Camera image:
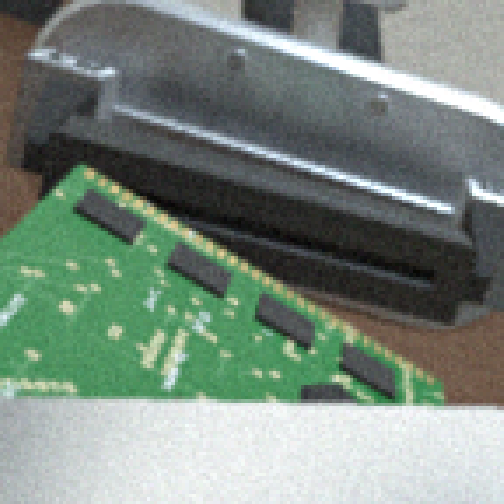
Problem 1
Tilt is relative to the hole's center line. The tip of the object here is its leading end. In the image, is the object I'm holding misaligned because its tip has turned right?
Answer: Yes
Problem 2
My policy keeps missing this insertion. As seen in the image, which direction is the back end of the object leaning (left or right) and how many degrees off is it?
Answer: Left, 6 degrees
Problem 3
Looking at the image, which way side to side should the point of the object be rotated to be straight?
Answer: Left
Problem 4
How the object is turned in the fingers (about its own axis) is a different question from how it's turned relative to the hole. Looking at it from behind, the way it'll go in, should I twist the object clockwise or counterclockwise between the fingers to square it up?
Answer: counterclockwise
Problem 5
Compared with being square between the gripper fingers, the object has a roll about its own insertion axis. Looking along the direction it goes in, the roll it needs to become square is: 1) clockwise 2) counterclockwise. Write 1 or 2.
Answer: 2
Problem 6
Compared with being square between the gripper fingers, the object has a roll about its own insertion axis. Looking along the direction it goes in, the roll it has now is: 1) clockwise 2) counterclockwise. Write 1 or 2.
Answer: 1
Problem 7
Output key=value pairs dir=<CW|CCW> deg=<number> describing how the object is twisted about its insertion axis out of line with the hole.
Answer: dir=CW deg=16
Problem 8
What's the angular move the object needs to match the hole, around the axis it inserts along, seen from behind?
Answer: 16 degrees counterclockwise
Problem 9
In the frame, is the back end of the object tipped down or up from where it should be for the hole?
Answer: down
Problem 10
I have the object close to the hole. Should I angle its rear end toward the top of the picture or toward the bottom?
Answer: Top
